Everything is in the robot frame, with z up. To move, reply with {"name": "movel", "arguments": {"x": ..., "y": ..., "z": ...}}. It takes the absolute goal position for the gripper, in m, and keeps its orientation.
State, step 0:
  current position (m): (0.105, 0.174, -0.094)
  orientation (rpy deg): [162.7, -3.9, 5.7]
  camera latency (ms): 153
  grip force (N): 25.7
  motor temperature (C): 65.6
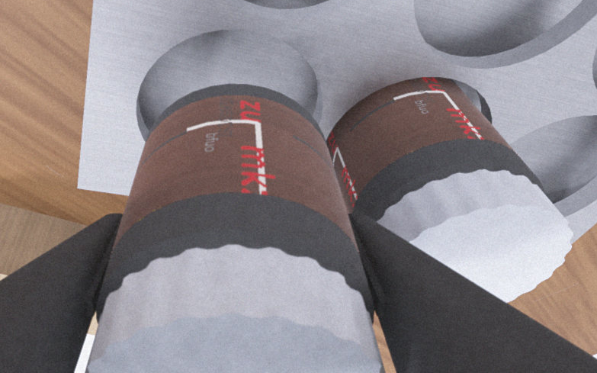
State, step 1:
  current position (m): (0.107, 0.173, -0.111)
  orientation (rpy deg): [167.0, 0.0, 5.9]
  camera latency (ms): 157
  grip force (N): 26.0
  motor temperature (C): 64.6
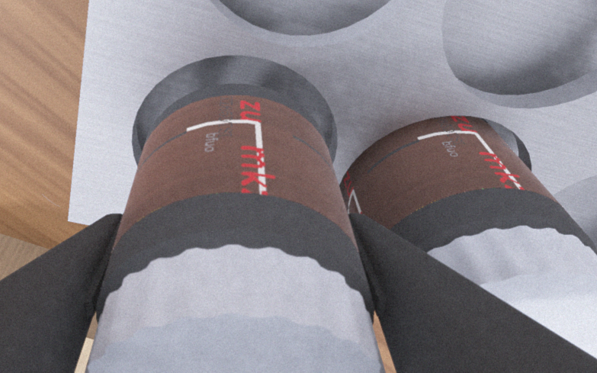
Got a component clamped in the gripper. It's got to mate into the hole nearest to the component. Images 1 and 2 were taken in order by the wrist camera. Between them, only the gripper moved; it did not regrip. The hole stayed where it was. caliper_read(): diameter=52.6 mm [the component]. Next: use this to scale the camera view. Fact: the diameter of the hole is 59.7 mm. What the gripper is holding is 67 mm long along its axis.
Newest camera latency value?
157 ms
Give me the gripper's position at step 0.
(0.105, 0.174, -0.094)
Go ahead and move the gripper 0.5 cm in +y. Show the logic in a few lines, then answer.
Now at (0.107, 0.173, -0.111)
Move by (0.000, 0.005, 0.000)
x: 0.107 + 0.000 = 0.107
y: 0.173 + 0.005 = 0.178
z: -0.111 + 0.000 = -0.111
So: {"name": "movel", "arguments": {"x": 0.107, "y": 0.178, "z": -0.111}}
